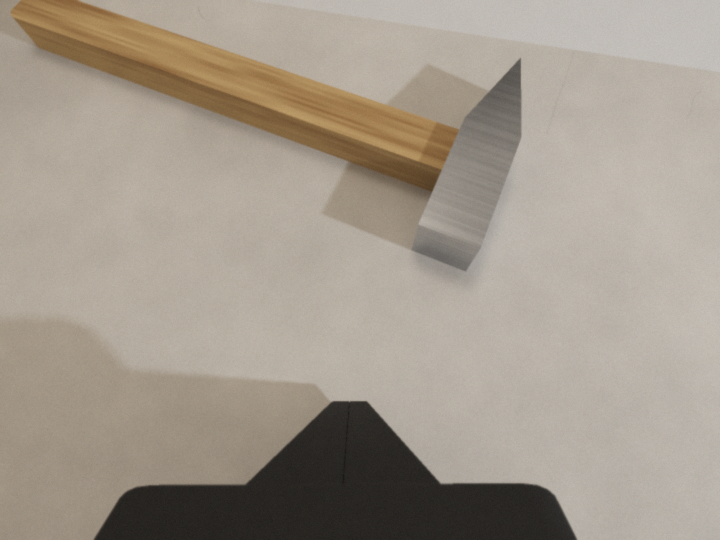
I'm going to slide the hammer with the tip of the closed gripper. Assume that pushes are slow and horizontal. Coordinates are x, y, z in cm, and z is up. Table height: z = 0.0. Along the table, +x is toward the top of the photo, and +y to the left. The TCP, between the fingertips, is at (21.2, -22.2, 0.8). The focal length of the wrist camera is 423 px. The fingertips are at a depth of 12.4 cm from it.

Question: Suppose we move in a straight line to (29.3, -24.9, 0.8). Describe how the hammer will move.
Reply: It slides along with almost no turn.

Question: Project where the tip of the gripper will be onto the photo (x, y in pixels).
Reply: (425, 170)

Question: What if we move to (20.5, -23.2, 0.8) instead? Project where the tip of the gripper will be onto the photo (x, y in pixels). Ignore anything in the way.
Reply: (384, 431)

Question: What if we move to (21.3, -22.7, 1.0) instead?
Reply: (364, 402)

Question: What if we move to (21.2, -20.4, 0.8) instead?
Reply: (288, 407)
